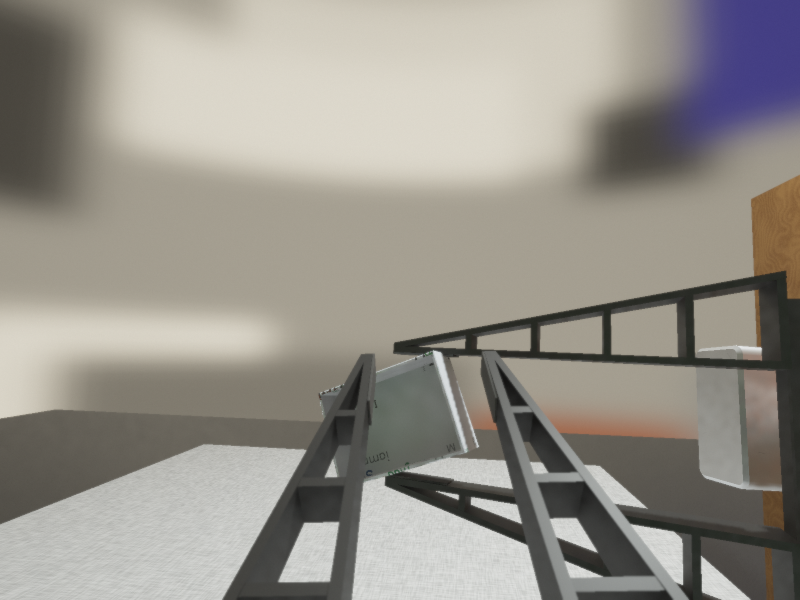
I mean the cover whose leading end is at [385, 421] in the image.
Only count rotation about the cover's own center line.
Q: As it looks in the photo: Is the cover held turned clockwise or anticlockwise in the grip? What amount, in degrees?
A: anticlockwise, 22 degrees
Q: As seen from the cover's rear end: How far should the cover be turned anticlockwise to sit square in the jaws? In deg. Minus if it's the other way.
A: 22
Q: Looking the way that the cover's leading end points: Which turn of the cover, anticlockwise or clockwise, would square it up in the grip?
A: anticlockwise
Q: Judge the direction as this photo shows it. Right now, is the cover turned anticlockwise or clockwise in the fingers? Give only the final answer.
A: anticlockwise
